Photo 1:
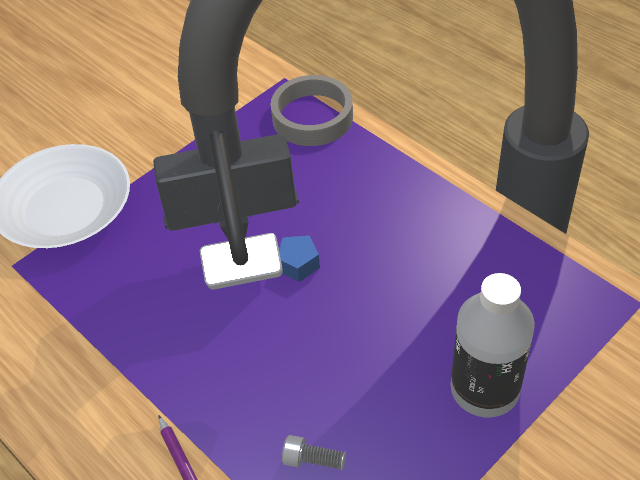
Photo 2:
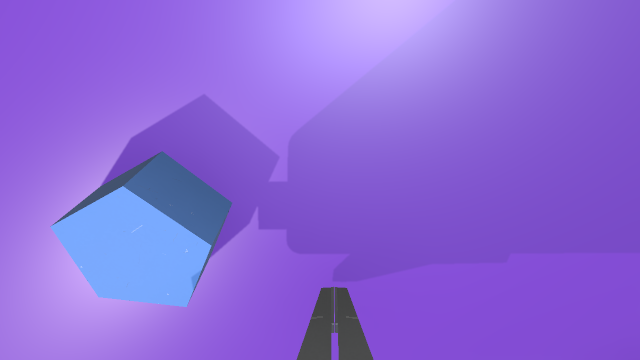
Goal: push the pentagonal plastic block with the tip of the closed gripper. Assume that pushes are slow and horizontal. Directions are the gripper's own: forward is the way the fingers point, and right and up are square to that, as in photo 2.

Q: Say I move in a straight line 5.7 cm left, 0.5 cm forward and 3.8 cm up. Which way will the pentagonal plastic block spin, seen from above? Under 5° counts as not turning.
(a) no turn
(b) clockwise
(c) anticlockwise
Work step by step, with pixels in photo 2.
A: The push goes from (334, 291) to (151, 200).
In photo 2, it goes mostly left.
The center of mass is at (153, 232). Projected to the push's height, it's at (162, 220).
The push's line passes above the center of mass.
Pushing left, above the center of mass, turns it counterclockwise.
Answer: c
